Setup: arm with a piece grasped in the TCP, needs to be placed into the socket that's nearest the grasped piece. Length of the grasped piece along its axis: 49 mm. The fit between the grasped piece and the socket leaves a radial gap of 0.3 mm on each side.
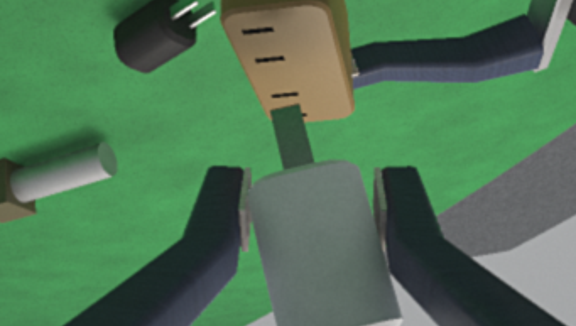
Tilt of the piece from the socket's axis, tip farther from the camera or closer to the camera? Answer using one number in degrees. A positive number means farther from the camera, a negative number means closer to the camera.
-2
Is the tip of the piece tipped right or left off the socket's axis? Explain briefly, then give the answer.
Tip at (287,118)
30 mm back along its center line: (321,253)
If it were straight, that would be at (291,256)
The difference has a component of 30.1 px right
At about 5.12 px/mm, that's 30.1 / 5.12 = 5.9 mm
Its tail end leans asin(5.9 / 30) = 11° that way, so its tip points left
Final answer: left
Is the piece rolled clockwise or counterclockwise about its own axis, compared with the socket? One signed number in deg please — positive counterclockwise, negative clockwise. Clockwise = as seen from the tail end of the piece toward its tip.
-6
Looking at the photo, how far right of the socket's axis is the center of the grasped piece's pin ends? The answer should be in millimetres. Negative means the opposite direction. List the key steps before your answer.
Tip at (287,118), socket at (263,45)
Gap along the axis ≈ 17.8 mm
Pushed straight in, it lands at (285,46)
Its miss has a component of 21.6 px right
Scale that way ≈ 4.46 px/mm
Offset = 21.6 / 4.46 = 4.8 mm
Final answer: 4.8
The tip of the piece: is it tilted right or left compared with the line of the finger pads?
left
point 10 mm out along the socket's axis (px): (263,85)
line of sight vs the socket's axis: 59°
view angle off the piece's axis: 68°
